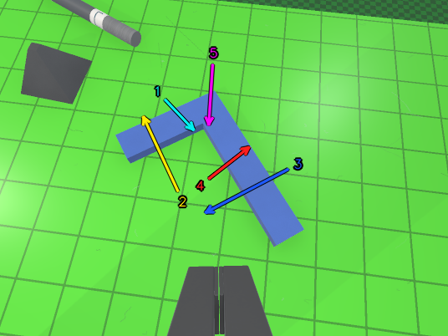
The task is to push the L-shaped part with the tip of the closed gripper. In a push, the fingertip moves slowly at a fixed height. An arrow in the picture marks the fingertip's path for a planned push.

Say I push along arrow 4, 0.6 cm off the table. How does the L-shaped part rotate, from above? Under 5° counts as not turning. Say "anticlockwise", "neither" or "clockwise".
anticlockwise
